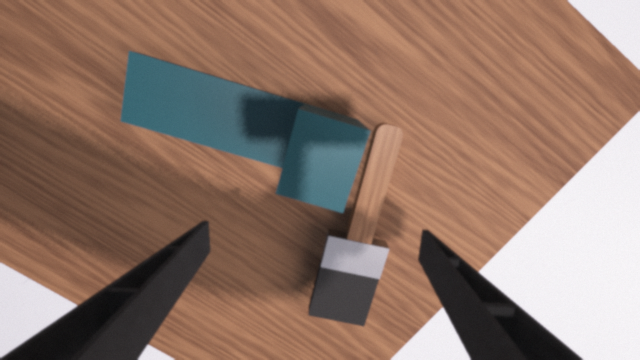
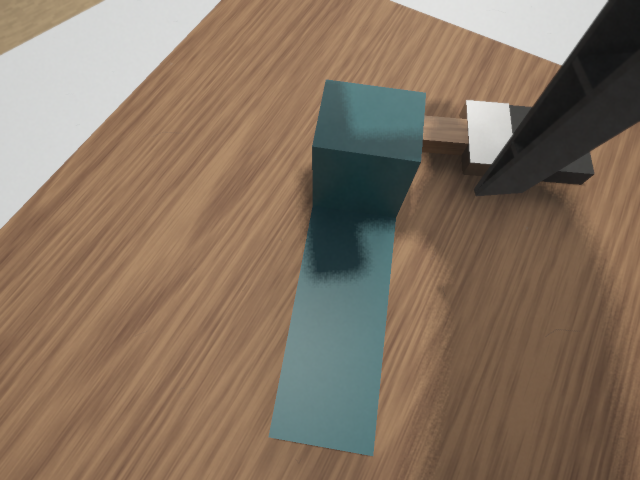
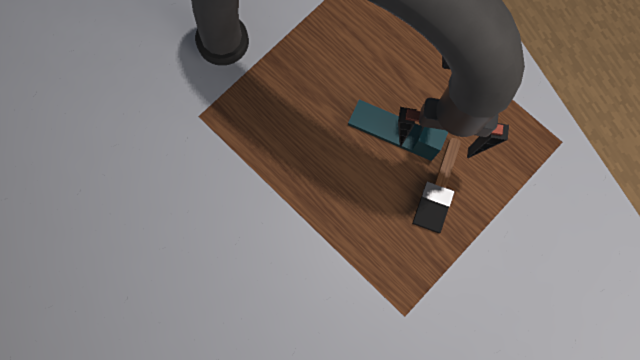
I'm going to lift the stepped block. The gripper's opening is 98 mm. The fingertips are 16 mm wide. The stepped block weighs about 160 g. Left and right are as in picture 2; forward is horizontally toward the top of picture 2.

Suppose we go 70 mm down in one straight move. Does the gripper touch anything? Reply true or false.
false
